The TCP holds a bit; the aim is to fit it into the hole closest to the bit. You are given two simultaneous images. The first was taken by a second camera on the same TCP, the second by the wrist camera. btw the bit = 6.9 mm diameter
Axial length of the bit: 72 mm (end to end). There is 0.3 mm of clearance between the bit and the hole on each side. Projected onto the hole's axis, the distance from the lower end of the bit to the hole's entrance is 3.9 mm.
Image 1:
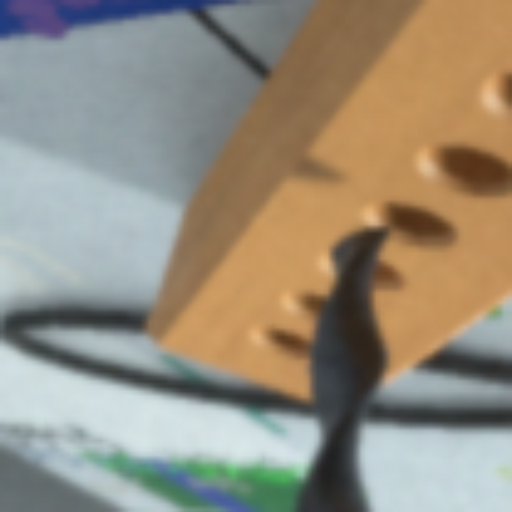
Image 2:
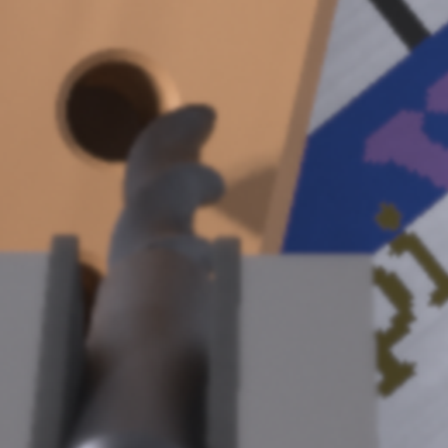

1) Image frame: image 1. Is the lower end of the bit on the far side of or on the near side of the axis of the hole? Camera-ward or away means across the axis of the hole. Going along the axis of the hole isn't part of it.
Near side

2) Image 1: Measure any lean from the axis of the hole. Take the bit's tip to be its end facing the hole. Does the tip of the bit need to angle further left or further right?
Further right

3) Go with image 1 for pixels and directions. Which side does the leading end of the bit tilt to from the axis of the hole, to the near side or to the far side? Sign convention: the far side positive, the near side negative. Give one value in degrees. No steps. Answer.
19

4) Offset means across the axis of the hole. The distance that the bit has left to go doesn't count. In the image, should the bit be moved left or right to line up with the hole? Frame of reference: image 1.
Right

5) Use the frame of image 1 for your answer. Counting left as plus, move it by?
-4 mm
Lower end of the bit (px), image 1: (359, 242)
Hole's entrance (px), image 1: (410, 226)
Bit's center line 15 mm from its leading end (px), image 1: (347, 377)
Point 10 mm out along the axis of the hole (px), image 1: (382, 325)
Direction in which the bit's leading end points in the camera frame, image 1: [0.09, -0.83, 0.55]
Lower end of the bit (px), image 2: (180, 141)
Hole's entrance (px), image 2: (118, 110)
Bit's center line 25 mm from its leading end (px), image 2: (167, 235)
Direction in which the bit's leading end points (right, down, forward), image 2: [0.02, -0.21, 0.98]
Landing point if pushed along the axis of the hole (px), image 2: (173, 146)
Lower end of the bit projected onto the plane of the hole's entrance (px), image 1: (371, 203)
